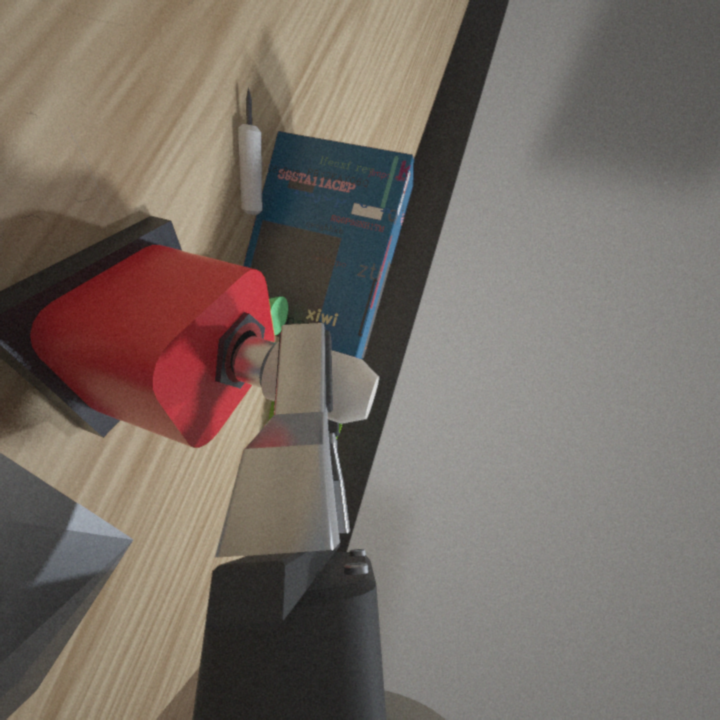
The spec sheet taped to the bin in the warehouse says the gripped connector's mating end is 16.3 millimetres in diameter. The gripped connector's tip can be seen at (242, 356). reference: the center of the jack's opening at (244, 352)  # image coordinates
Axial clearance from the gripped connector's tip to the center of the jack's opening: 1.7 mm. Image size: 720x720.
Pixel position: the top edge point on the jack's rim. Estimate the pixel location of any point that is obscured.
(252, 330)
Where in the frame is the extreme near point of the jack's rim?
(232, 348)
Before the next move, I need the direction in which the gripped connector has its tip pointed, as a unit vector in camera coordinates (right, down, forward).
[-0.95, -0.28, 0.16]
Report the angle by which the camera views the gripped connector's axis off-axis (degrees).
61
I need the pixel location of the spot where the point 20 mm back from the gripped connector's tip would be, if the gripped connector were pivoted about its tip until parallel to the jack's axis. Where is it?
(294, 373)
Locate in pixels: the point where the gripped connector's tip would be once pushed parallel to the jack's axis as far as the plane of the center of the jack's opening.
(238, 355)
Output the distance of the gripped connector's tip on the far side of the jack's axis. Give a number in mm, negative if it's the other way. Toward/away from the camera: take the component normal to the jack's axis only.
-3.9
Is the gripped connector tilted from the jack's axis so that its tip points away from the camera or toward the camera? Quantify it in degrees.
0 deg
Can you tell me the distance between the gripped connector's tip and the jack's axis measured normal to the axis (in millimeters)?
4.2
